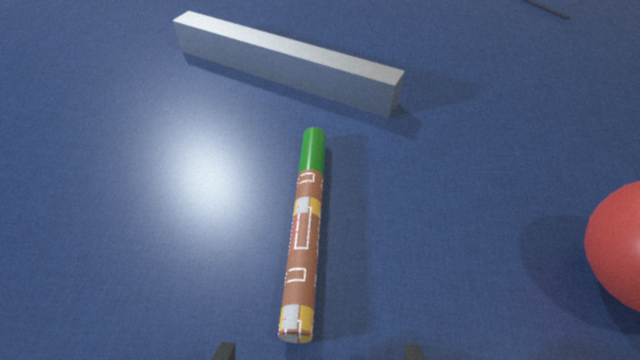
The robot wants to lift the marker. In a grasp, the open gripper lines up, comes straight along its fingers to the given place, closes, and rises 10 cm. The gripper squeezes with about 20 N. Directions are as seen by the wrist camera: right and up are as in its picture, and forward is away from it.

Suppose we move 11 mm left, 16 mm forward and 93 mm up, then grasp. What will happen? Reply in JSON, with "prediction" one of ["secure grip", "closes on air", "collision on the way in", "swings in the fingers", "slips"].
{"prediction": "closes on air"}

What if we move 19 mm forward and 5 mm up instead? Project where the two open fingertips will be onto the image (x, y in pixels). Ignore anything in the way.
[245, 326] and [394, 328]

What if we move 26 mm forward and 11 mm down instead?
[248, 354] and [391, 356]

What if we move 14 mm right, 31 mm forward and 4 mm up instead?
[278, 319] and [417, 321]
